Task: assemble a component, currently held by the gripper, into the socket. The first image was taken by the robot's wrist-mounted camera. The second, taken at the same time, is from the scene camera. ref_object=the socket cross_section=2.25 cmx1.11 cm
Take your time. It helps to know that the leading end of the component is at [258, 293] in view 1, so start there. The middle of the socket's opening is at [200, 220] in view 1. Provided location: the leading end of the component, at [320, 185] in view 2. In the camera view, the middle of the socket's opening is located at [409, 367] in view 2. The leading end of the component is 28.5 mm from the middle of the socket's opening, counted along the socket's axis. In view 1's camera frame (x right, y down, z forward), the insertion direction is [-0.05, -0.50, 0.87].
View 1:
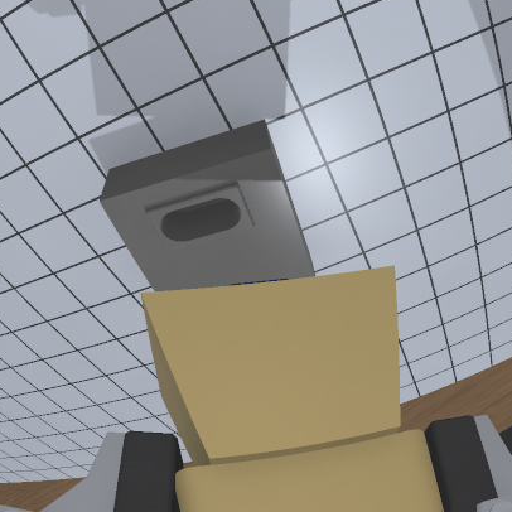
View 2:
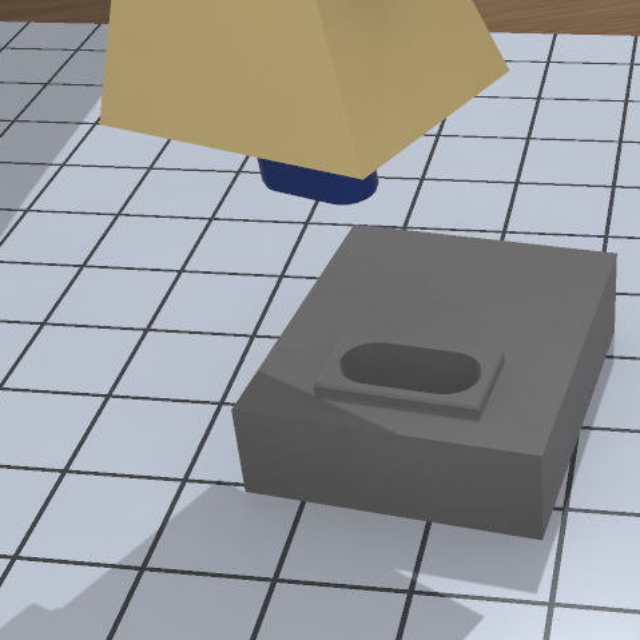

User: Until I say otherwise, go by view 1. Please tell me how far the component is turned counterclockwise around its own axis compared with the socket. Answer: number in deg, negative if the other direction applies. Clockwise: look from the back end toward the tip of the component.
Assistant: -18.3
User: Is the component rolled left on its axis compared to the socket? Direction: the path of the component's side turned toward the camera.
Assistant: No
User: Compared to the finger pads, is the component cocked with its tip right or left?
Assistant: Left
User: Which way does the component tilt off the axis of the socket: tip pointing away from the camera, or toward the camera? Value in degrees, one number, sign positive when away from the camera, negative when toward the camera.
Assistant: +1.6
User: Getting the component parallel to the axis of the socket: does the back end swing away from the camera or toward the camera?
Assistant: Away
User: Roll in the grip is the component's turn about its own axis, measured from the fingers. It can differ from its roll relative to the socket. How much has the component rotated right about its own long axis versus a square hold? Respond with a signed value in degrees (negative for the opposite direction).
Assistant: -0.2
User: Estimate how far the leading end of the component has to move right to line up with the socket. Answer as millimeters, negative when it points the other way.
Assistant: -13.3
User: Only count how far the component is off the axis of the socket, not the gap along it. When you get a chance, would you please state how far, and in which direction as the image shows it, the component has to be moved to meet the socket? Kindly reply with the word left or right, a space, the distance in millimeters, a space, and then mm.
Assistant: left 13.3 mm
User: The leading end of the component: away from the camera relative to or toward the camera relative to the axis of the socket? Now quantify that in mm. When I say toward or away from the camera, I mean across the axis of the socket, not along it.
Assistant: Toward, 0.7 mm
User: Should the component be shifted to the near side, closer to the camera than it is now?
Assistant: No
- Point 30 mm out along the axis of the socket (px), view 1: [198, 303]
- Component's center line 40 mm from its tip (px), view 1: [297, 453]
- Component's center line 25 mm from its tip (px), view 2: [286, 21]
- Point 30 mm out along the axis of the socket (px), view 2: [397, 195]
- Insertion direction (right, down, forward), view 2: [0.05, 0.80, 0.60]
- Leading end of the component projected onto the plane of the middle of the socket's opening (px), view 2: [338, 345]
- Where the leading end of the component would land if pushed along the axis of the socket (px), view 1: [249, 216]
